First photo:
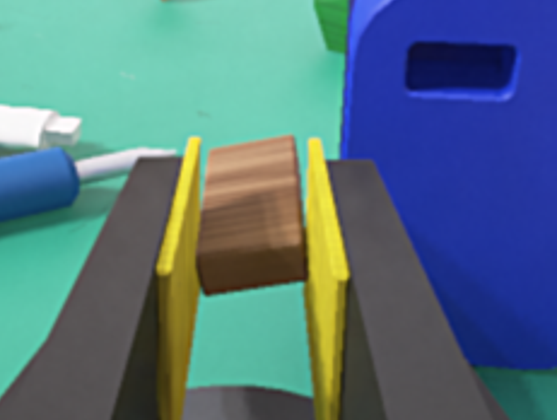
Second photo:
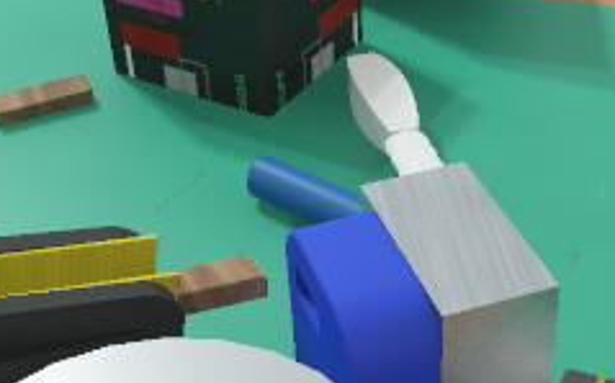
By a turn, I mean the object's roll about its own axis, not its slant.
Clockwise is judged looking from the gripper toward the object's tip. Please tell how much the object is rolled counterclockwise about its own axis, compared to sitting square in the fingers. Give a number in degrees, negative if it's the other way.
12
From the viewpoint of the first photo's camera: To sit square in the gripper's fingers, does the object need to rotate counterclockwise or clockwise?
Clockwise
